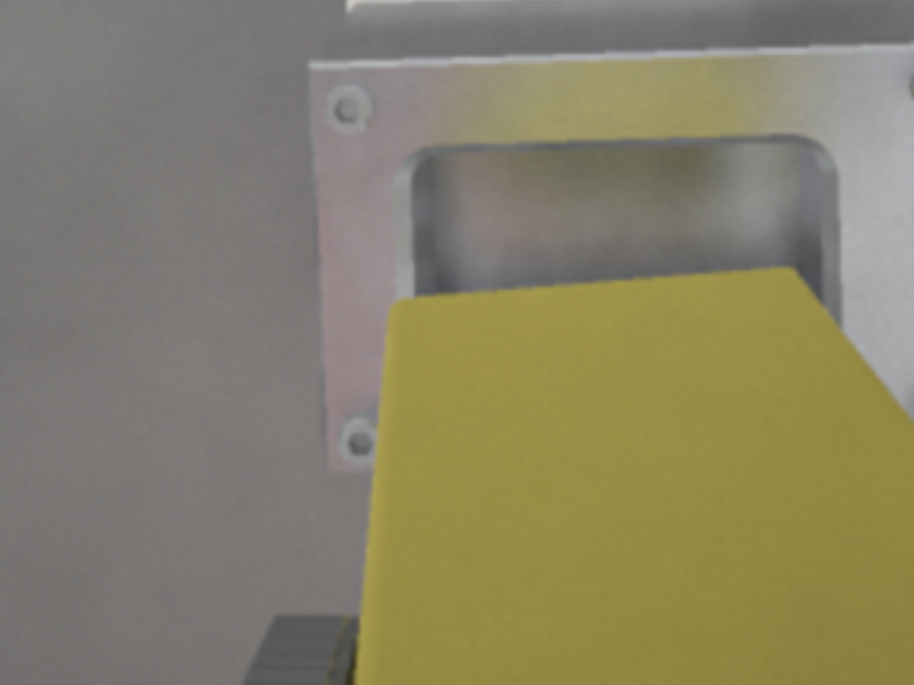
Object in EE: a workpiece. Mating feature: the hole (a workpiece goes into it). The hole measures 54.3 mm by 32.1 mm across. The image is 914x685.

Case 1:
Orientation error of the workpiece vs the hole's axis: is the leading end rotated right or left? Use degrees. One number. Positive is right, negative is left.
-9
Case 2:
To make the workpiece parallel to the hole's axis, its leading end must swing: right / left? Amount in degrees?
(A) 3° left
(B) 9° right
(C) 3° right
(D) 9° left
B
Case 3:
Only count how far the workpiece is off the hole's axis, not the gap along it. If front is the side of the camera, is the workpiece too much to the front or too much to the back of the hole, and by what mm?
Too much to the back, 7 mm.
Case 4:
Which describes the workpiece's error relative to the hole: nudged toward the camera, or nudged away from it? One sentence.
It's nudged away from the camera.
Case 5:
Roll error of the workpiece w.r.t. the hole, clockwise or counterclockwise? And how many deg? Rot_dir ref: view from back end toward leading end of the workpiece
Clockwise, 2°
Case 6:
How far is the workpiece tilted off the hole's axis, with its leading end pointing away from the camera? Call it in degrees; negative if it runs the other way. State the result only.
+6
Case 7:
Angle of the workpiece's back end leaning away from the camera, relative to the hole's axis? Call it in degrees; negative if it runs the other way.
-6
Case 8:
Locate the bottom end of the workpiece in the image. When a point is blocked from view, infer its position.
(601, 401)
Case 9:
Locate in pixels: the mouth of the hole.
(618, 275)
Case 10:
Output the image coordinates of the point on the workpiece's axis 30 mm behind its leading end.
(653, 584)
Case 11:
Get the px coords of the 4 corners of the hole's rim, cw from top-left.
(406, 161), (822, 148), (828, 388), (415, 401)
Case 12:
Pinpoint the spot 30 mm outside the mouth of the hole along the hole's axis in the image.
(622, 436)
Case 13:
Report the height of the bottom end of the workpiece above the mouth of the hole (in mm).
14 mm
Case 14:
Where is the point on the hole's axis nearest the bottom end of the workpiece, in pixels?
(620, 342)
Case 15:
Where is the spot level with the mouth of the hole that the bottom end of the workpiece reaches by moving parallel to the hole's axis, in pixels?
(601, 328)
